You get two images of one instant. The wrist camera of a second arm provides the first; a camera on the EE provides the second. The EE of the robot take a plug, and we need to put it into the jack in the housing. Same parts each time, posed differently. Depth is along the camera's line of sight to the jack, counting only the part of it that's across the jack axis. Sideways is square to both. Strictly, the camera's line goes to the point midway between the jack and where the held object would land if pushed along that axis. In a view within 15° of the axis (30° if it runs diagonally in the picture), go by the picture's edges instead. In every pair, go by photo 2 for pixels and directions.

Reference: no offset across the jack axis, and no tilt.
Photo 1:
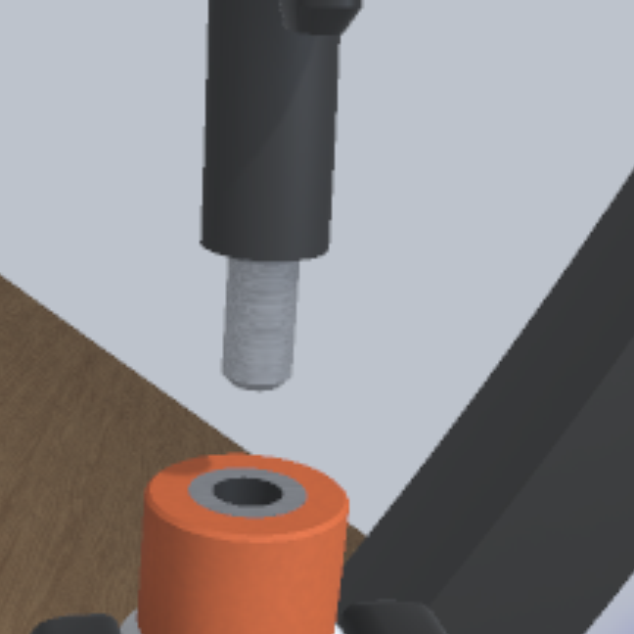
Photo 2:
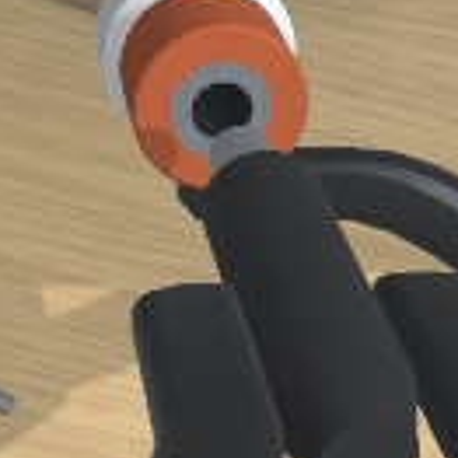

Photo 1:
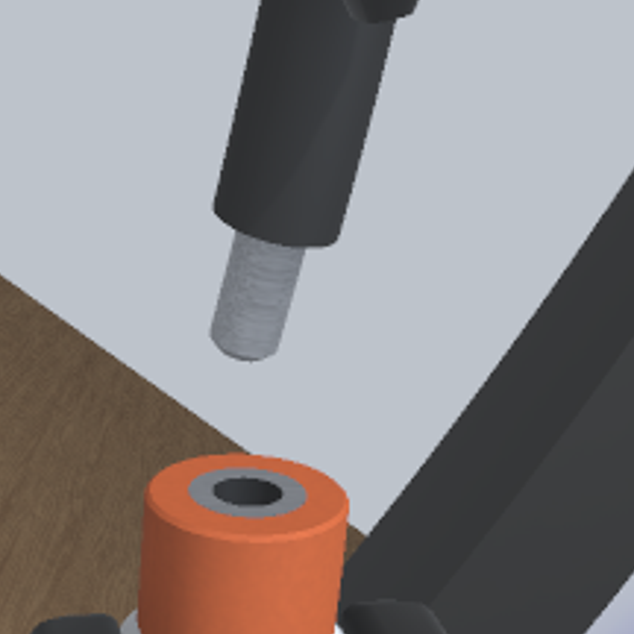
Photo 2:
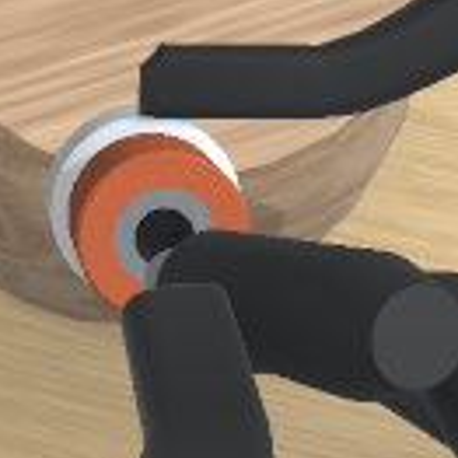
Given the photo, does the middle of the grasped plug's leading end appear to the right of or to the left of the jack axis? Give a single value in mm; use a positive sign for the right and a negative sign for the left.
-0.8
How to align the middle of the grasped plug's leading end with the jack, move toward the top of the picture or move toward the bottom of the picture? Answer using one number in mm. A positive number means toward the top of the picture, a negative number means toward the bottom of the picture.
1.2
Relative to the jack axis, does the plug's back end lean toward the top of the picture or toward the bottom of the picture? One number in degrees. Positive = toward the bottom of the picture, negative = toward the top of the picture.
-8
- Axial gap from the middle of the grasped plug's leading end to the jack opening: 11.8 mm

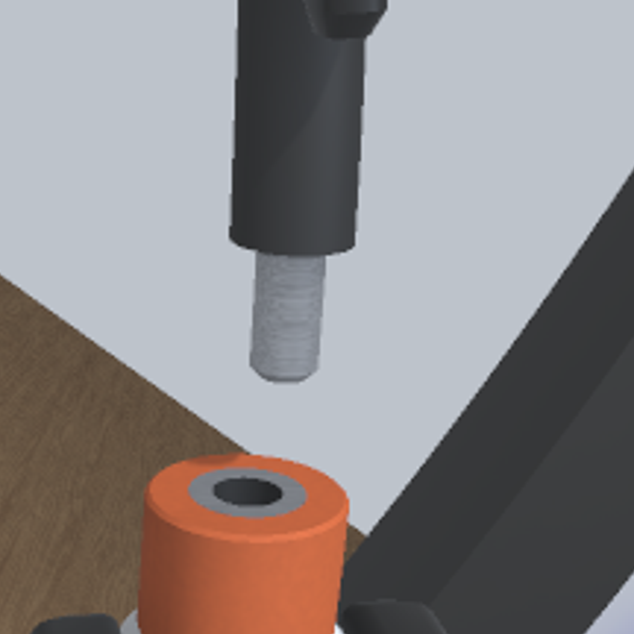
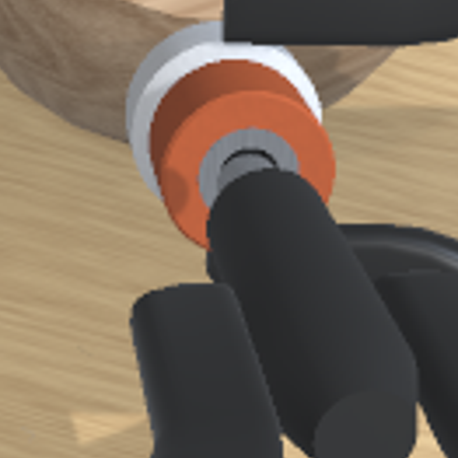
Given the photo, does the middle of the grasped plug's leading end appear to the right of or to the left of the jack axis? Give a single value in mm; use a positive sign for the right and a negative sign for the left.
-0.4
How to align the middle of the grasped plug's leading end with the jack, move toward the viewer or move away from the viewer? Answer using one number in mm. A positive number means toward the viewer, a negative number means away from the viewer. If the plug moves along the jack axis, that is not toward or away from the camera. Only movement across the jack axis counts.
-3.2
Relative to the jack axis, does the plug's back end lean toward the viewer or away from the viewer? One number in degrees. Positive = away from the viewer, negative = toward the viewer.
0
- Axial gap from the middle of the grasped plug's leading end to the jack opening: 9.2 mm

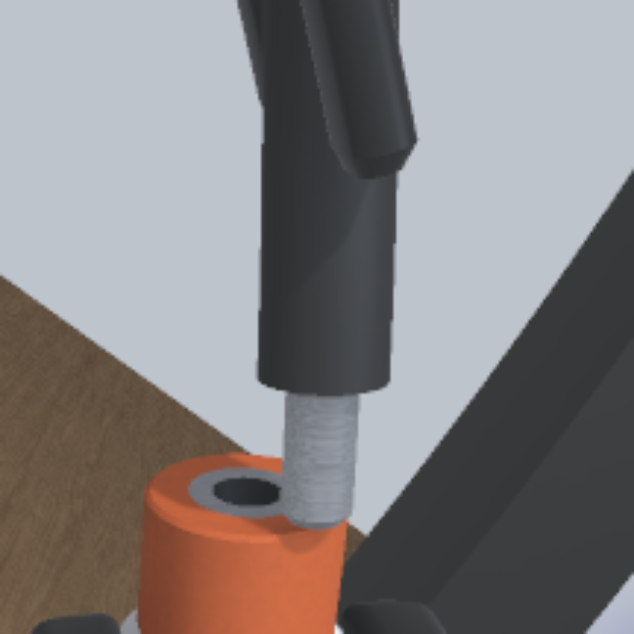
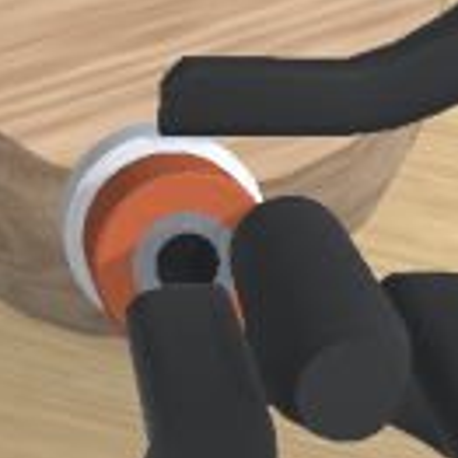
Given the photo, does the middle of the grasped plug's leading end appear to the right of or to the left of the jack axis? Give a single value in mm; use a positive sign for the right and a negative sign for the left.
7.7
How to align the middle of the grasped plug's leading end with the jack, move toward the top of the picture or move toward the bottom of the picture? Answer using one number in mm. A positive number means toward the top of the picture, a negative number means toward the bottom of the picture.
-3.4
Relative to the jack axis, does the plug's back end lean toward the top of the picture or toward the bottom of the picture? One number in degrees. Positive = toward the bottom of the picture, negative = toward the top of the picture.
0
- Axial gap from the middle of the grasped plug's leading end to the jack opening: 0.9 mm

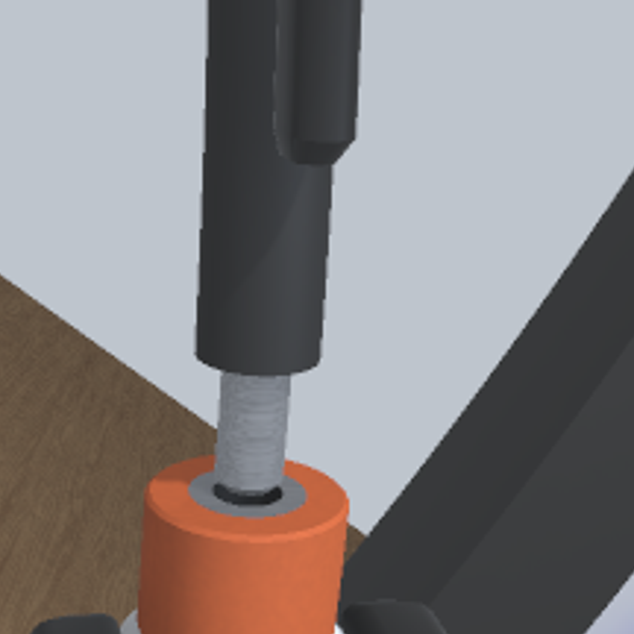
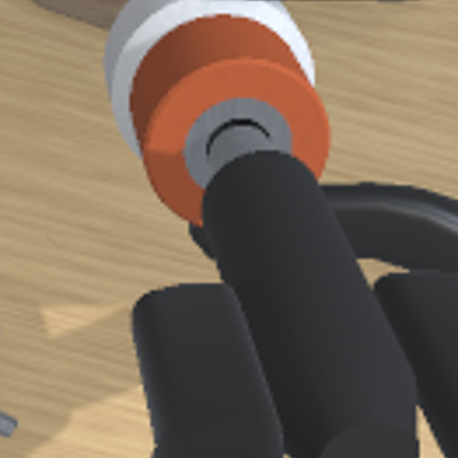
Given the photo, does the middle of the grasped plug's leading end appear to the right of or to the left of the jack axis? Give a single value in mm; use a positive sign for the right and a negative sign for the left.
-0.1
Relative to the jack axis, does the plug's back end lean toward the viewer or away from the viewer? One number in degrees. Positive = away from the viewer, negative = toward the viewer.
0
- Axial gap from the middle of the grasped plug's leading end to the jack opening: 0.5 mm
